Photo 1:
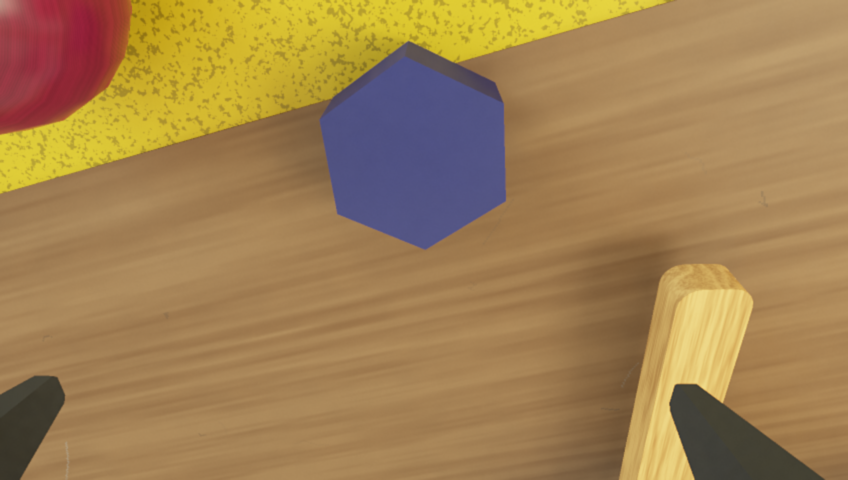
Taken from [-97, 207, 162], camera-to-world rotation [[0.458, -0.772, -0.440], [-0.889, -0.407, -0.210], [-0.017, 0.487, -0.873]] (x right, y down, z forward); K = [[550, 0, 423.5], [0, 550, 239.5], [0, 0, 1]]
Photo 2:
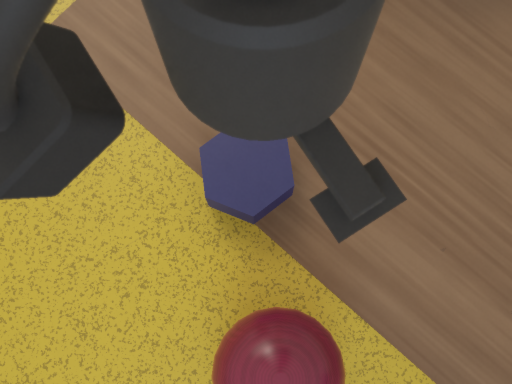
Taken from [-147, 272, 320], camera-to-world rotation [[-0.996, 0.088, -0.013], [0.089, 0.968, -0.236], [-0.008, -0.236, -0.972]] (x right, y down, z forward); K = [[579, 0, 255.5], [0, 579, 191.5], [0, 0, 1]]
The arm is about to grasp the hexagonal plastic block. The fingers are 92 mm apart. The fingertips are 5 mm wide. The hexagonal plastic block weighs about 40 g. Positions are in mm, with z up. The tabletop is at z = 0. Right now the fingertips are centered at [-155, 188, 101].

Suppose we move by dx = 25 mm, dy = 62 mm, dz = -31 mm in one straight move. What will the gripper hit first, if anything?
Nothing

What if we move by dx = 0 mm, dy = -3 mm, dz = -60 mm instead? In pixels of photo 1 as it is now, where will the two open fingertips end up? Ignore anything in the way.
[217, 216] and [590, 219]

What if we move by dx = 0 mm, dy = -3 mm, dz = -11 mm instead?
[114, 346] and [660, 353]

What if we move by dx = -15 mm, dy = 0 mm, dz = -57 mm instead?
[184, 262] and [548, 265]
